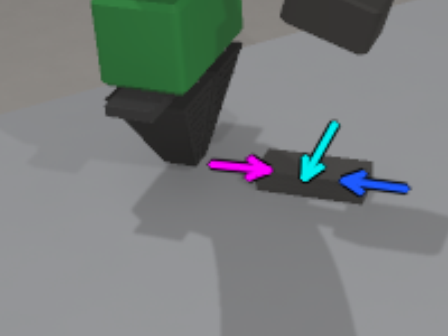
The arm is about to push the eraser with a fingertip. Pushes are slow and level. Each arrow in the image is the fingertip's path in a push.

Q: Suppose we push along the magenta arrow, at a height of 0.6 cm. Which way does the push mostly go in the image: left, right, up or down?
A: right

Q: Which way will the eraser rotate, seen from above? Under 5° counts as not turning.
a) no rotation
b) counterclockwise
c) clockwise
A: a
